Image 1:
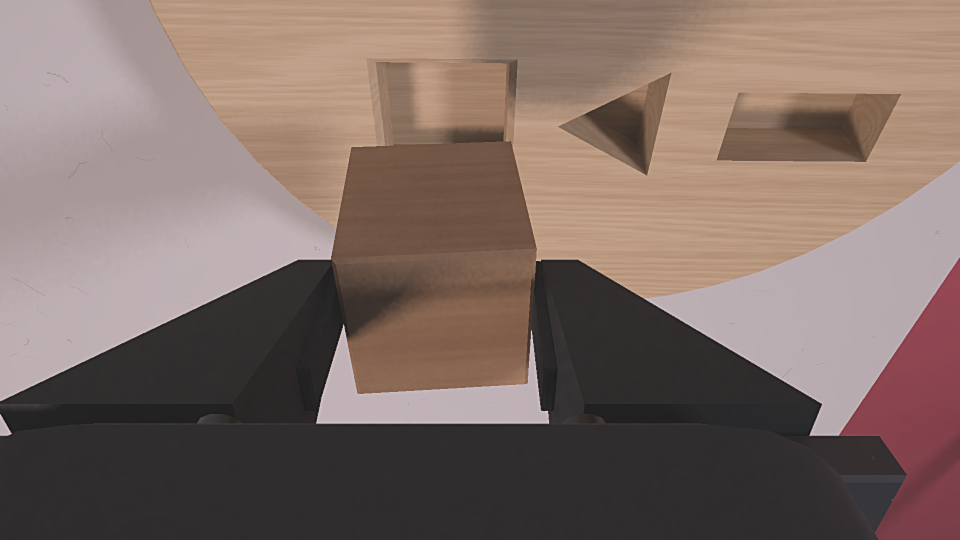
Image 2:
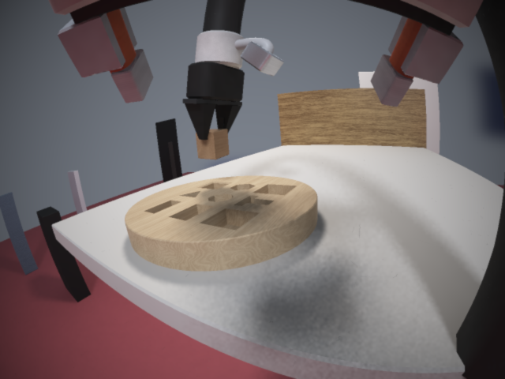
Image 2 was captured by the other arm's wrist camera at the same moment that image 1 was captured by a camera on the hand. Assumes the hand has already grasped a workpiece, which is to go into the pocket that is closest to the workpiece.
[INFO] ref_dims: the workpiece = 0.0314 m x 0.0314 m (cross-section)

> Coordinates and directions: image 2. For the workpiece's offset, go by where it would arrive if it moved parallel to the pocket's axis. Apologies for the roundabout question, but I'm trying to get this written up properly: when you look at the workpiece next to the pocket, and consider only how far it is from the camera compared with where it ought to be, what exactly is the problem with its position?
It's too close to the camera

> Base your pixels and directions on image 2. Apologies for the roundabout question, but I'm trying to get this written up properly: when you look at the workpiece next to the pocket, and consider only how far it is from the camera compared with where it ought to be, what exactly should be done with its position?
Move it farther from the camera

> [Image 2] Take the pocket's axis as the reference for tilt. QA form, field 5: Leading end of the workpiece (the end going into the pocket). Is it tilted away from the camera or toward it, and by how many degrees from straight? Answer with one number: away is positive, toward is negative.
6°

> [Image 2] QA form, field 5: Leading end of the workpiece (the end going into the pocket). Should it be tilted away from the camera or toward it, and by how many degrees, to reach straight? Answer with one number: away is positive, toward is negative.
-6°

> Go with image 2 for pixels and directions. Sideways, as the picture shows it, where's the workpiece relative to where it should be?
Too far right

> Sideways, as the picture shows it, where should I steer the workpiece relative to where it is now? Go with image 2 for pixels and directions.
Further left

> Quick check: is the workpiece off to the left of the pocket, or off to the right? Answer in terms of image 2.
It's off to the right.
